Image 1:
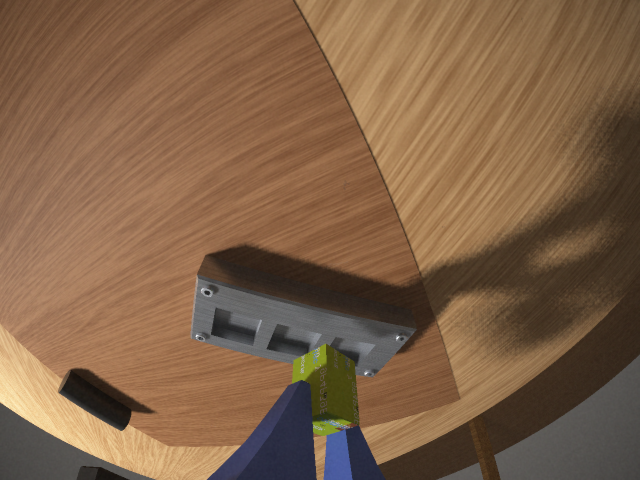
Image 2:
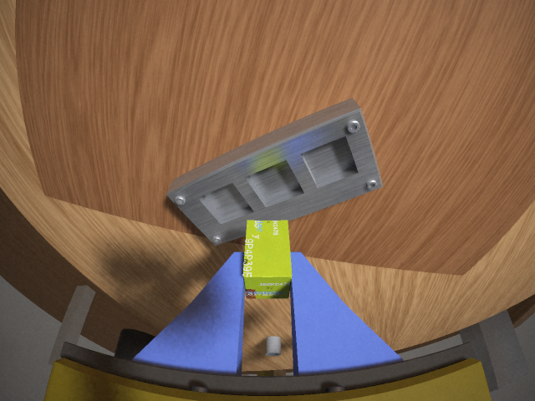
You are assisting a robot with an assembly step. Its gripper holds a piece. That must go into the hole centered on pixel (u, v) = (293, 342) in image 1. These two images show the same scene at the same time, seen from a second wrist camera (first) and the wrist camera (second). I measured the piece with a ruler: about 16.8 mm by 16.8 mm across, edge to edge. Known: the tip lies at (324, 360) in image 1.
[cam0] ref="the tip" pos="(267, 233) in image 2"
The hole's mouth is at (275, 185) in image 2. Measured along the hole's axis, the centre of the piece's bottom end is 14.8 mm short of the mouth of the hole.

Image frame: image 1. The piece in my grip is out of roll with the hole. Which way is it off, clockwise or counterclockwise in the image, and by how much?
Clockwise, by 27°.
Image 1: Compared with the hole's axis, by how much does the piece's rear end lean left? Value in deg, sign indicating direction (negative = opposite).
1
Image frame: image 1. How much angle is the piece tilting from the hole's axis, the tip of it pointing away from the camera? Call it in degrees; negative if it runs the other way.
0
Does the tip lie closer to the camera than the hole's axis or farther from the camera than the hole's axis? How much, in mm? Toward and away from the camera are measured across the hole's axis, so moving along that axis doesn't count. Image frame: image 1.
closer, 8.1 mm
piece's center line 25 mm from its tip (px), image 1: (324, 418)
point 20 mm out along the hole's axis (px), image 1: (290, 381)
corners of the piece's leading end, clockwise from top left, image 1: (293, 359), (326, 342), (354, 360), (322, 375)
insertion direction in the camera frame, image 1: [-0.01, -0.56, 0.83]
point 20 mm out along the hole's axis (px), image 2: (275, 217)
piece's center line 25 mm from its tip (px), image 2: (267, 282)
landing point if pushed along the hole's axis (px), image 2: (267, 210)
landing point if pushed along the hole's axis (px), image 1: (323, 331)
